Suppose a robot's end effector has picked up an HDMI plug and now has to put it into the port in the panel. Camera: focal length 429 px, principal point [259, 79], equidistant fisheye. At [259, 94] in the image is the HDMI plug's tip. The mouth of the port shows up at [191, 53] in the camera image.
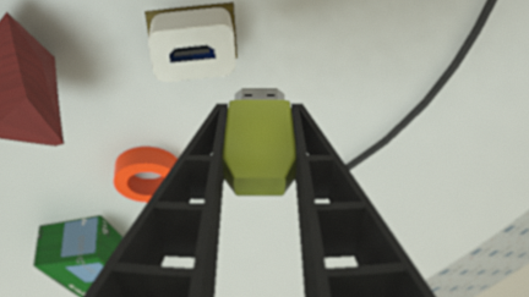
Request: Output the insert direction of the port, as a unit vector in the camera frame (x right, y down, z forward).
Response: [-0.15, -0.54, 0.83]
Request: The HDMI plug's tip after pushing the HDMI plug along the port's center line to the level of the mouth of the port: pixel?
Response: [250, 58]
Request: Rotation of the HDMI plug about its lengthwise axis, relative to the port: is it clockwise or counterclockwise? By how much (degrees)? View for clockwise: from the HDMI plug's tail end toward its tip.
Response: clockwise, 2°
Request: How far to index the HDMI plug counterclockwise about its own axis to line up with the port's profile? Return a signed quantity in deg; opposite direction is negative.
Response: +2
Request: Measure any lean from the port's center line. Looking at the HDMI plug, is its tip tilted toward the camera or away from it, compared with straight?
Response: away
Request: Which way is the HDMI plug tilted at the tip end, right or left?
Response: Right
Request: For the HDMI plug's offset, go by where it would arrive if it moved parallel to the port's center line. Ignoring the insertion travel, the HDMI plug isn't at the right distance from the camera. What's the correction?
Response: Bring it closer to the camera.
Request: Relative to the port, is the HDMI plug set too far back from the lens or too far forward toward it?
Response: Too far back from the lens, 5 mm.
